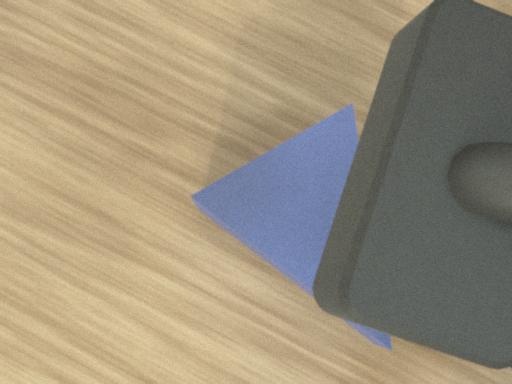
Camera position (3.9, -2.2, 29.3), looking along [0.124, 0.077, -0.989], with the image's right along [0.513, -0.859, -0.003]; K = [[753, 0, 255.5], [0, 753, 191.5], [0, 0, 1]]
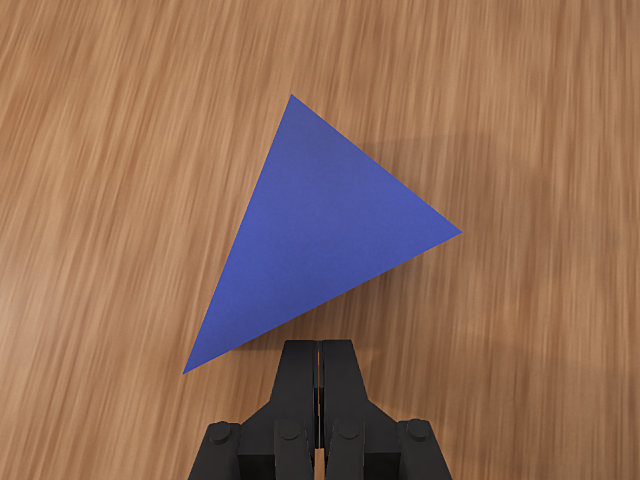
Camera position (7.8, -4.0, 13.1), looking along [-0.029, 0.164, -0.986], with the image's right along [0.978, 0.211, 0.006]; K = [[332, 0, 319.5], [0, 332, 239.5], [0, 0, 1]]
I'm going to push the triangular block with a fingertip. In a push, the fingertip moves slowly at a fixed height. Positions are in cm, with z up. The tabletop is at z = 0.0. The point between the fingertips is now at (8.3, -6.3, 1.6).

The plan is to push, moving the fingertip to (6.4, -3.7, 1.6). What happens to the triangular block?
It slides, and turns clockwise by about 30° (seen from above).

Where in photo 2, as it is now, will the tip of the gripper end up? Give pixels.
(280, 277)

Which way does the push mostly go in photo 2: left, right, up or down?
up

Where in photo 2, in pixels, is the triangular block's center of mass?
(315, 238)

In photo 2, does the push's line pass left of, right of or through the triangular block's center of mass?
Left of it
